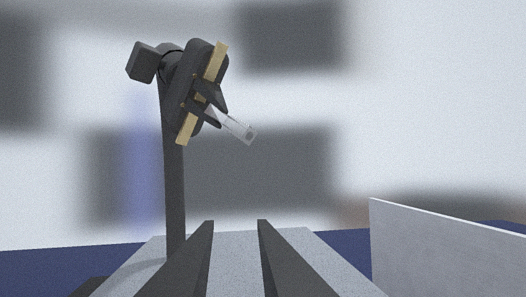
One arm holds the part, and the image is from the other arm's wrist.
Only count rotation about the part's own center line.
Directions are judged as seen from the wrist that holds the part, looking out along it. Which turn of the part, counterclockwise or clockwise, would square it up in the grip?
clockwise

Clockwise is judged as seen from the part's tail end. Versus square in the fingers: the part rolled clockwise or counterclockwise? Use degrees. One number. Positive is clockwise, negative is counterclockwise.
-16

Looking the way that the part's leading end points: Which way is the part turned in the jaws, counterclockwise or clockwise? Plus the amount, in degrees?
counterclockwise, 16°

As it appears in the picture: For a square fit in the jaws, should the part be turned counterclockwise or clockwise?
counterclockwise
